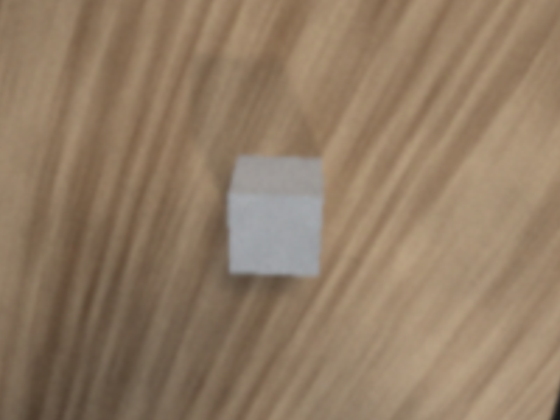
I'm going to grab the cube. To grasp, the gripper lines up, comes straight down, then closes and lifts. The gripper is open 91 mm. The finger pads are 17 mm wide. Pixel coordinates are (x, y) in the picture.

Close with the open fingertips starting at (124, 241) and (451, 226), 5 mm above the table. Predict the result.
It's held firmly, and lifts cleanly.
